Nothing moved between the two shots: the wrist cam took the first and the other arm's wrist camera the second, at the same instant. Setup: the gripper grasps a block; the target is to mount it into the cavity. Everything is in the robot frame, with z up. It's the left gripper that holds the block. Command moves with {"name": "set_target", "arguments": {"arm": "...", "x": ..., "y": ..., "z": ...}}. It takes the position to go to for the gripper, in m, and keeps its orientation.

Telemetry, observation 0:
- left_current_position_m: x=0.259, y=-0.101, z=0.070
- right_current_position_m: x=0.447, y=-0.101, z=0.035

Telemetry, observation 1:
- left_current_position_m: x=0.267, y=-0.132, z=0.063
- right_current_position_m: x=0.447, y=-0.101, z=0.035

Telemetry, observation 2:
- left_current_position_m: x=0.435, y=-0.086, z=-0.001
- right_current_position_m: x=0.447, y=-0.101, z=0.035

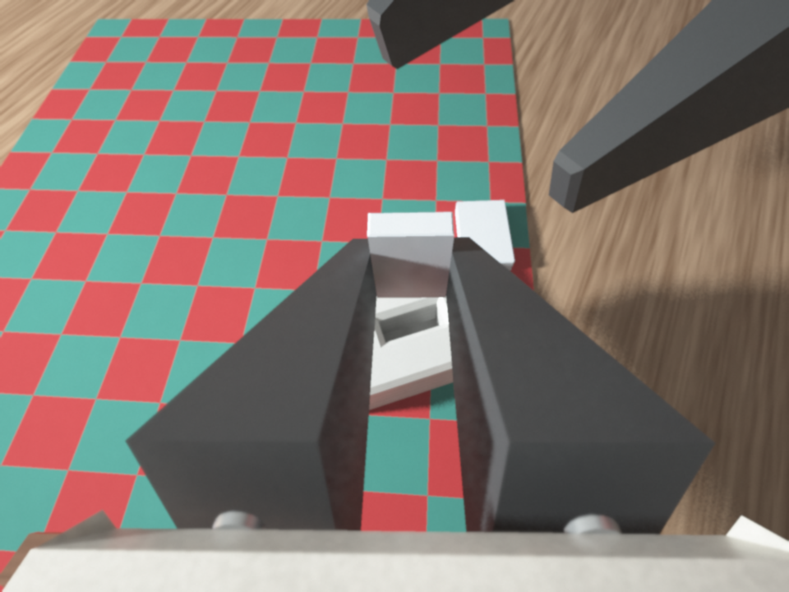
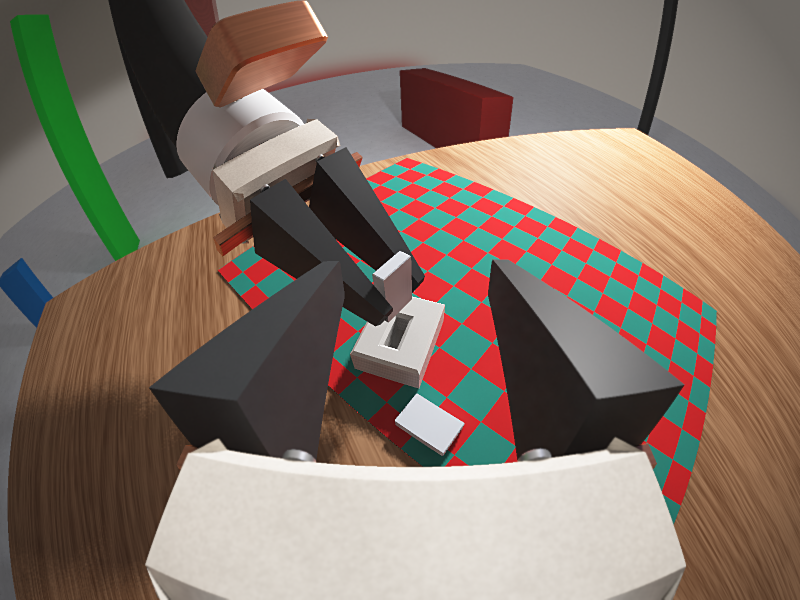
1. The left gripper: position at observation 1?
x=0.267, y=-0.132, z=0.063
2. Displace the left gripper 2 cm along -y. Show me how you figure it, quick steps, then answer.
Now at x=0.435, y=-0.086, z=-0.001
Move by x=0.000, y=-0.020, z=0.000
x: 0.435 + 0.000 = 0.435
y: -0.086 - 0.020 = -0.106
z: -0.001 + 0.000 = -0.001
So: {"name": "set_target", "arguments": {"arm": "left", "x": 0.435, "y": -0.106, "z": -0.001}}
